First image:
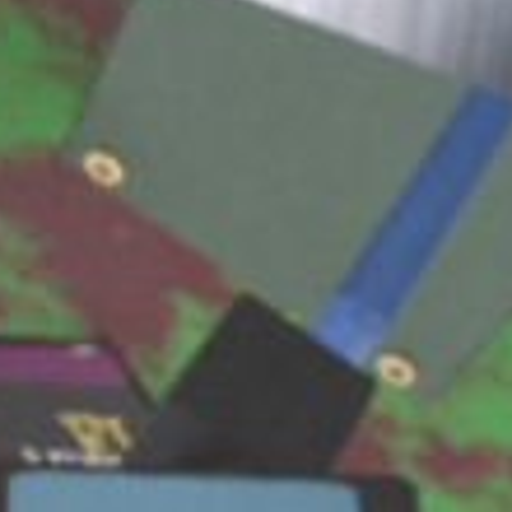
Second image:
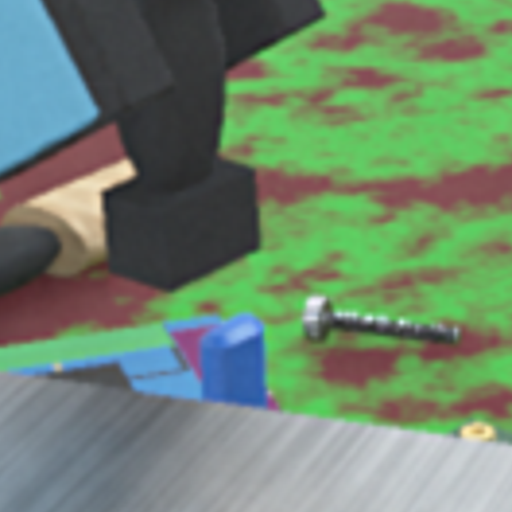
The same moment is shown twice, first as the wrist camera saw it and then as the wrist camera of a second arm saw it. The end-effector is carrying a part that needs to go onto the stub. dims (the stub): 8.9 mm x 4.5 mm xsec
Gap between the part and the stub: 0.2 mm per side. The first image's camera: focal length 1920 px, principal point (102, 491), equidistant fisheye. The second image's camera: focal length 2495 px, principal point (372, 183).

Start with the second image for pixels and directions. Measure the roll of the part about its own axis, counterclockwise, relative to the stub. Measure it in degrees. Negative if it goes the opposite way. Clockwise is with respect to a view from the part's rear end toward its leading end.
-2

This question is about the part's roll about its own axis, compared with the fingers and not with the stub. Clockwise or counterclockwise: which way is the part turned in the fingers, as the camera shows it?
clockwise

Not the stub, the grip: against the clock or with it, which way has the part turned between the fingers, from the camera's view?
with

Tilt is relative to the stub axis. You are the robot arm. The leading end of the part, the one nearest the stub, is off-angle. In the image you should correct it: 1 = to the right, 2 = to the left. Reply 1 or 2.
2

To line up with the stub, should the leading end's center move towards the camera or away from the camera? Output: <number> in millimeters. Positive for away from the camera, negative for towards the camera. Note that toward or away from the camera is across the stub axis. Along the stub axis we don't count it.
+8.8

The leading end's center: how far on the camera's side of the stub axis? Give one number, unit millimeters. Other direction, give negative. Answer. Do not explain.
+8.8

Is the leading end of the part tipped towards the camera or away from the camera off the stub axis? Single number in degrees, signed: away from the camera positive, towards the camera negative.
+1

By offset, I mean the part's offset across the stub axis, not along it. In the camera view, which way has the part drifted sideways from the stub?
To the left

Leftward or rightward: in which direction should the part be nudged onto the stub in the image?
Rightward

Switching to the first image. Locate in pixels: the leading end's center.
(270, 383)

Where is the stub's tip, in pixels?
(338, 343)

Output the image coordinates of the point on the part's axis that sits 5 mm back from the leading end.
(235, 441)

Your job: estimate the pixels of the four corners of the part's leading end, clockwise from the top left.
(246, 284), (384, 381), (292, 473), (166, 385)

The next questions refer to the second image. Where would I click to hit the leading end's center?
(186, 261)

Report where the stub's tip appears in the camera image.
(231, 324)

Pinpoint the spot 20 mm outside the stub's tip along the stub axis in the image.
(223, 160)

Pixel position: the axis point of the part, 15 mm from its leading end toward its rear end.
(173, 133)

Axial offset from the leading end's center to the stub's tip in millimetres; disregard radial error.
11.7 mm

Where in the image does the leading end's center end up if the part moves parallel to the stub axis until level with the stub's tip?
(191, 359)

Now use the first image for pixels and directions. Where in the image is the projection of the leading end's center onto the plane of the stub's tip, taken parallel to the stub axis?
(353, 257)

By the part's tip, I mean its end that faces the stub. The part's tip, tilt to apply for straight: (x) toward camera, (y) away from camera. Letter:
x

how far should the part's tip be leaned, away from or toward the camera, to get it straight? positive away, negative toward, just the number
-2°
